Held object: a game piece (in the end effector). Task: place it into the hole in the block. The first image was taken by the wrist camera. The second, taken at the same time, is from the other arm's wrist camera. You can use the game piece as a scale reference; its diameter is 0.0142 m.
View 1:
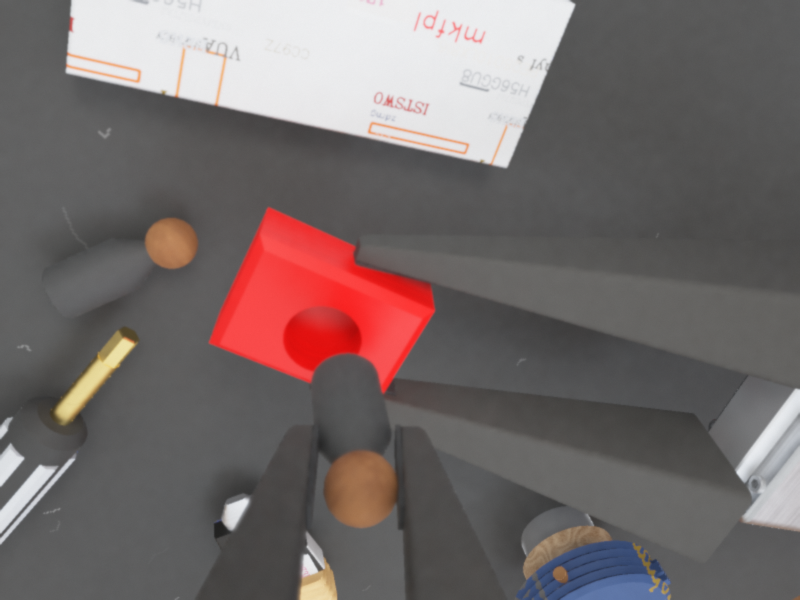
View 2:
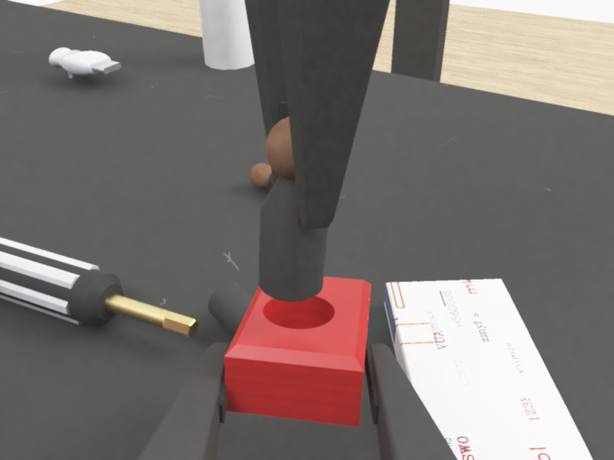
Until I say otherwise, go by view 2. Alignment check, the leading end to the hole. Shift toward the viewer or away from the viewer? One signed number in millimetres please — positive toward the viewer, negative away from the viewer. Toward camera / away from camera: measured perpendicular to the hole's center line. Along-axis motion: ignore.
-6
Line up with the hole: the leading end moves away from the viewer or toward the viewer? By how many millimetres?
6 mm away
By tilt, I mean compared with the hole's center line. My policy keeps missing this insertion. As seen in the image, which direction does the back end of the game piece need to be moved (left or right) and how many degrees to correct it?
Left, 2 degrees
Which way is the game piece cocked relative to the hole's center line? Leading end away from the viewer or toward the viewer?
Away
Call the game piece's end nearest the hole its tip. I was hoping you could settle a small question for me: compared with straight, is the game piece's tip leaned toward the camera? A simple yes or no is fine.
No
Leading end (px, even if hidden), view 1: (345, 380)
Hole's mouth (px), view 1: (322, 340)
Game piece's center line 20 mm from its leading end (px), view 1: (354, 443)
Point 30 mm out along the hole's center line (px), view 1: (313, 429)
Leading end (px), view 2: (290, 284)
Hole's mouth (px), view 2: (298, 310)
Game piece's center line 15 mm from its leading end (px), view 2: (294, 224)
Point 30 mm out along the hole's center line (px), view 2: (302, 188)
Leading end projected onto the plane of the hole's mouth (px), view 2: (289, 323)
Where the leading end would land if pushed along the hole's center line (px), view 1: (346, 354)
